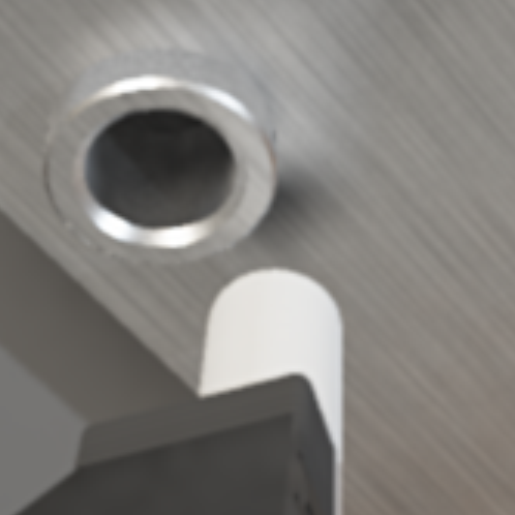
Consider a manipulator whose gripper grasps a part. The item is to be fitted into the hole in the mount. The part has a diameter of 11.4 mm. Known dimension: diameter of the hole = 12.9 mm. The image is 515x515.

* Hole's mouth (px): (160, 177)
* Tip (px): (274, 329)
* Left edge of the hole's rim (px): (83, 178)
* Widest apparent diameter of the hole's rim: 154 px
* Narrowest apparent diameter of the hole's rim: 122 px
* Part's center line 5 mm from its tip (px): (272, 357)
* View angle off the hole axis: 38°
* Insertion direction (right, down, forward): [0.00, -0.64, 0.77]
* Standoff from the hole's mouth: 4 mm
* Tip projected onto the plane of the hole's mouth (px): (273, 299)
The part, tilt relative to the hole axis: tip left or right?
Right
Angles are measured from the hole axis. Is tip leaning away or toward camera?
away
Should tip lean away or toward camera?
toward
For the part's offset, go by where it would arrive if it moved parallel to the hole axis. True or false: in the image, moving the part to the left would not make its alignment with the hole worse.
True
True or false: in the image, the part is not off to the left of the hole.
True
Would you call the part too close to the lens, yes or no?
No
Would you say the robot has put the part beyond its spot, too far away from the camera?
Yes
